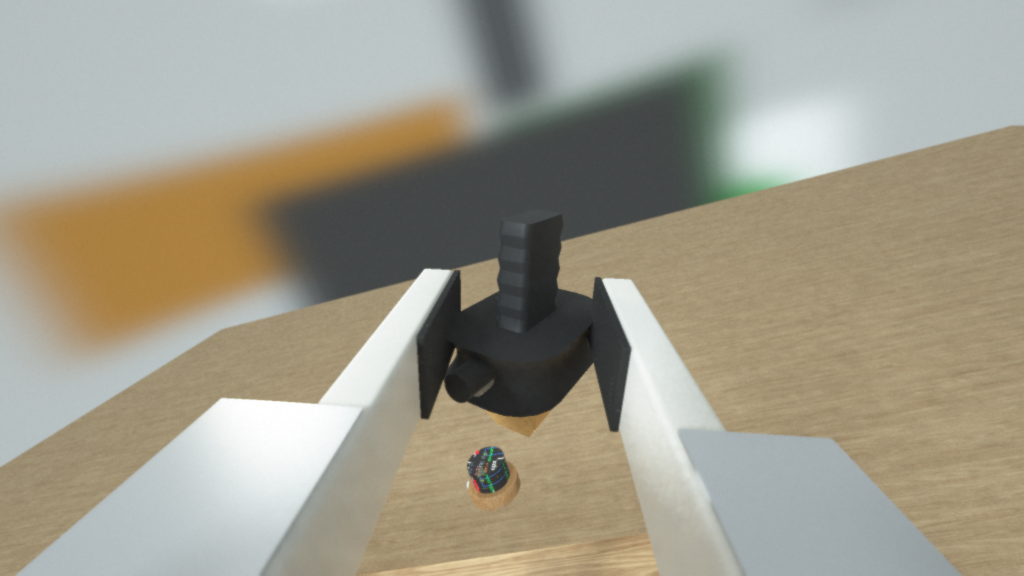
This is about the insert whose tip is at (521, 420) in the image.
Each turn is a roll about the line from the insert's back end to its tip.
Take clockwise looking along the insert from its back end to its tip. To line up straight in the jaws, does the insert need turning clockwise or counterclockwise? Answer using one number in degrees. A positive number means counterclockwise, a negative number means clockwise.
28.1
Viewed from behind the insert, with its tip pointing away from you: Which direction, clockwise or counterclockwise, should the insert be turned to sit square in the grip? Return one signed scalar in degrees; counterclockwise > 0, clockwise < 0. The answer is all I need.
28.1
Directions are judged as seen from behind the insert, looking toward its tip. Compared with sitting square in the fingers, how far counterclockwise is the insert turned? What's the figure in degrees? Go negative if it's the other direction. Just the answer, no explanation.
-28.1
